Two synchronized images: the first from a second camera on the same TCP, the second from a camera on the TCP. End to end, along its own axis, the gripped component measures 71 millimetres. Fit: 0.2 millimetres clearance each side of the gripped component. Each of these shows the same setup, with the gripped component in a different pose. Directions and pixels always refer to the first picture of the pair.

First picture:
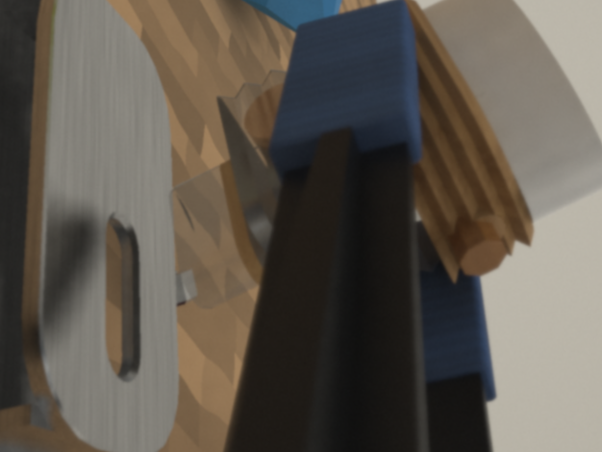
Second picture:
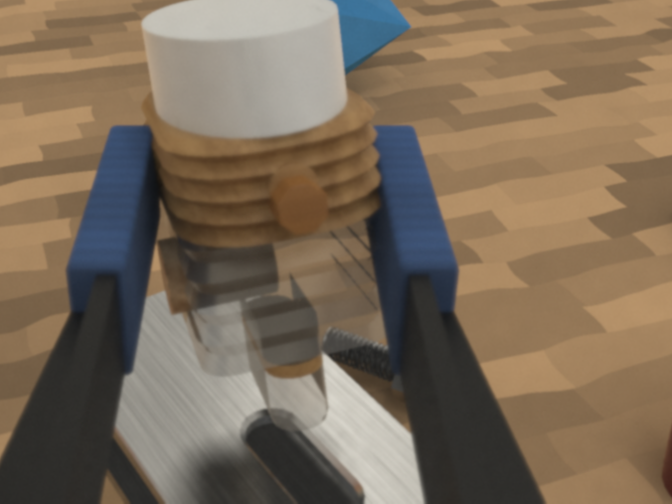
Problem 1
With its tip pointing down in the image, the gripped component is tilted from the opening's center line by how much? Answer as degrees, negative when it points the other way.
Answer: +13
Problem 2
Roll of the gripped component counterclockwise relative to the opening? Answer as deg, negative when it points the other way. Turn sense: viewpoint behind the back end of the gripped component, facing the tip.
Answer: -19
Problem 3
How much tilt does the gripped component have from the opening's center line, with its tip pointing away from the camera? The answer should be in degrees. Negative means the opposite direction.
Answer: -6
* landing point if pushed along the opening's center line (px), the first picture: [127, 261]

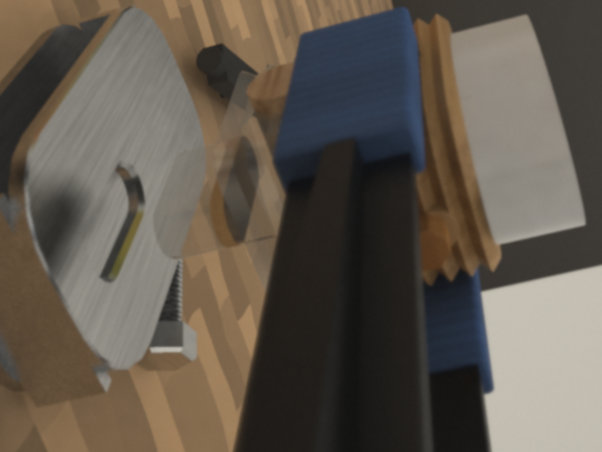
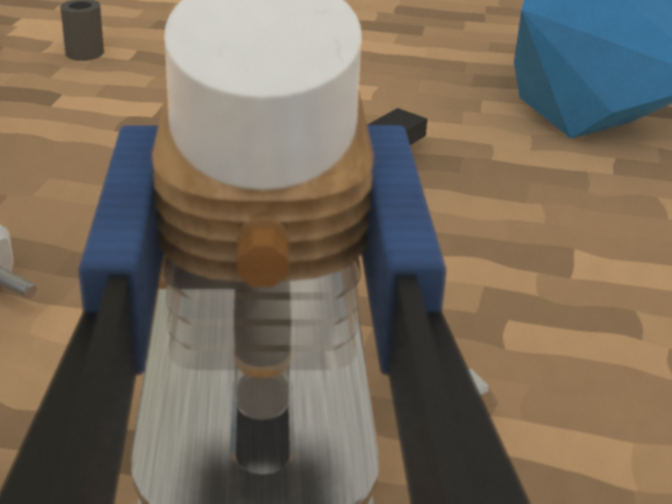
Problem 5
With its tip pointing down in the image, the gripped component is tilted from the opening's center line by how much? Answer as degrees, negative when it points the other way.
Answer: 0
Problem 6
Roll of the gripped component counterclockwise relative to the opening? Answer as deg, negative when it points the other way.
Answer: 0
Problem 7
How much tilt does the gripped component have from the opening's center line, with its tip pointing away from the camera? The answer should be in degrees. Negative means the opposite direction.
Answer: 0
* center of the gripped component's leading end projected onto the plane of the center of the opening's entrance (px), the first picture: [117, 217]
